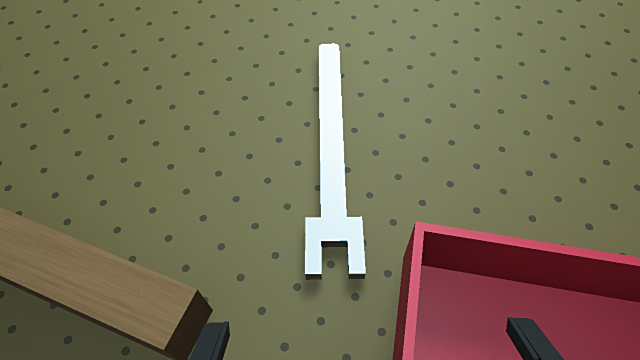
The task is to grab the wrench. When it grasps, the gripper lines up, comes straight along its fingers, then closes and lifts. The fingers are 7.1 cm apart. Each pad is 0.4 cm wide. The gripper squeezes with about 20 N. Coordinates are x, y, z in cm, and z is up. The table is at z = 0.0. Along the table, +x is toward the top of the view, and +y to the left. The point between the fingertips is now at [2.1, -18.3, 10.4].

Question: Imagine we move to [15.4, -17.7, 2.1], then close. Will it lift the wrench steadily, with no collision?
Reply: No

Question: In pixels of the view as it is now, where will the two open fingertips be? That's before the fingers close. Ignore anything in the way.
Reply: [270, 124] and [397, 121]

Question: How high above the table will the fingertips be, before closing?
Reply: 2.1 cm
